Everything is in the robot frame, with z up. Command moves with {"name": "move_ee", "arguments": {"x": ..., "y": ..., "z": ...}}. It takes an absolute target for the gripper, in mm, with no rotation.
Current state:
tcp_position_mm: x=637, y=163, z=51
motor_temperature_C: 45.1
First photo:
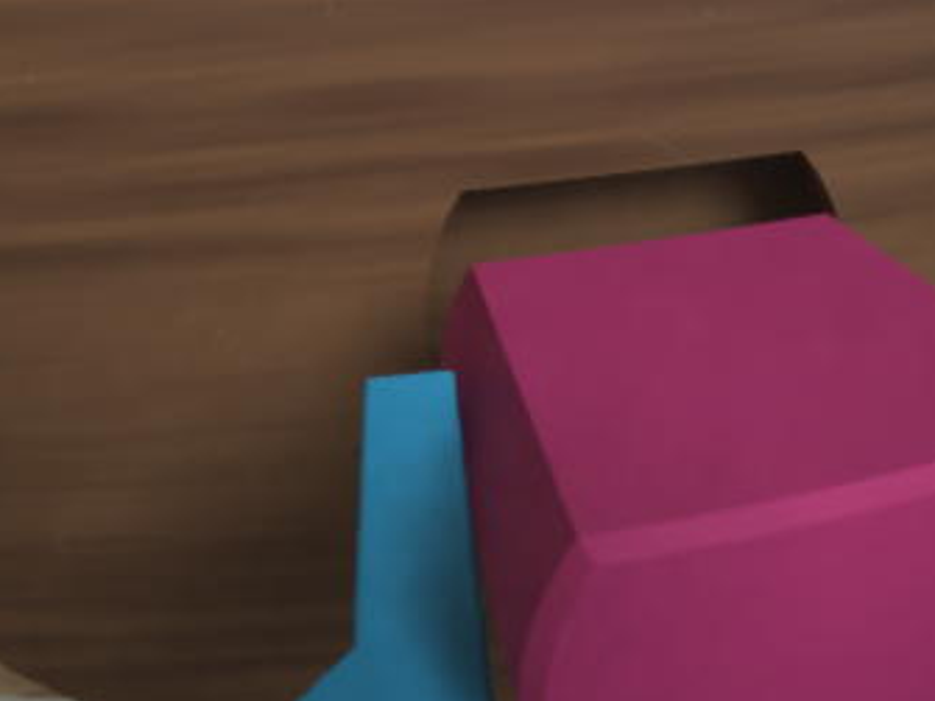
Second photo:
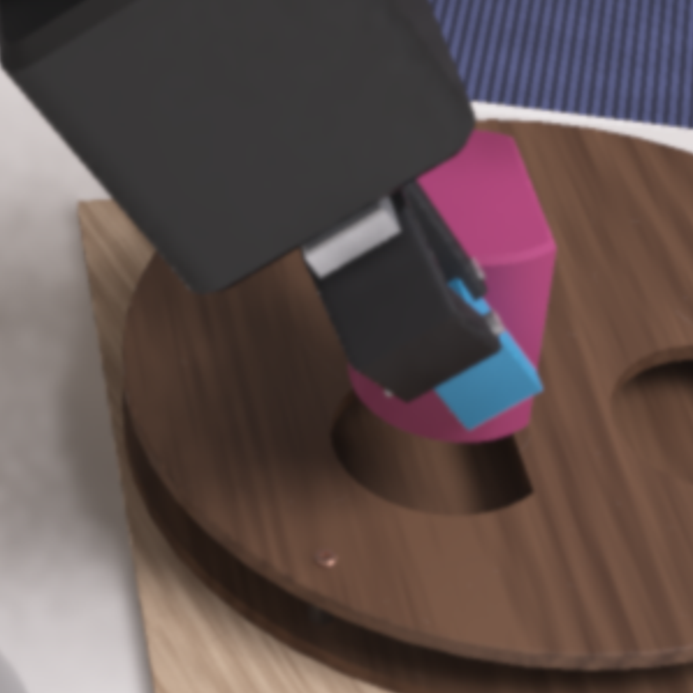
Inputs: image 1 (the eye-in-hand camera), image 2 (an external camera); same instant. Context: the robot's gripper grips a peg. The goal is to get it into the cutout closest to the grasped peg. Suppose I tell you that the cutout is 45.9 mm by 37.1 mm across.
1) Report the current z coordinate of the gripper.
51 mm
